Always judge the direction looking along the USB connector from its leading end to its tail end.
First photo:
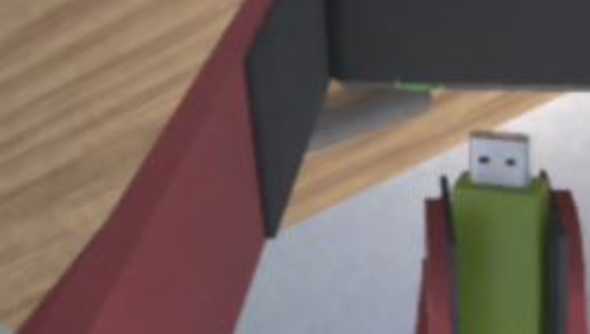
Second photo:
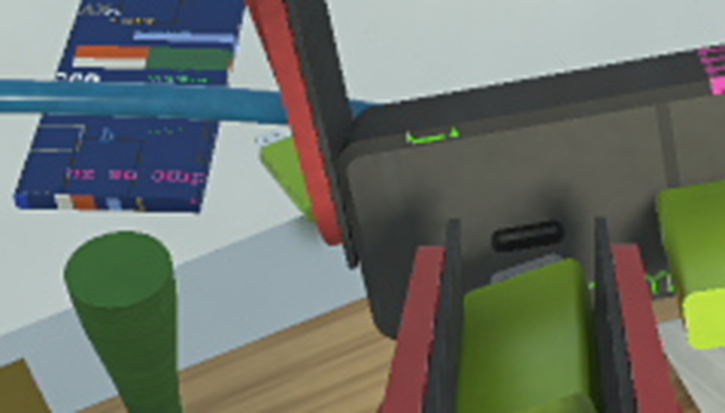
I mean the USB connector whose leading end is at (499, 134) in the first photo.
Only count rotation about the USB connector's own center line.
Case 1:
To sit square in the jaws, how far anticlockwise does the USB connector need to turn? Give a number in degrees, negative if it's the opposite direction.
+20

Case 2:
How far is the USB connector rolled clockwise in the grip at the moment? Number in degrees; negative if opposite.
+20
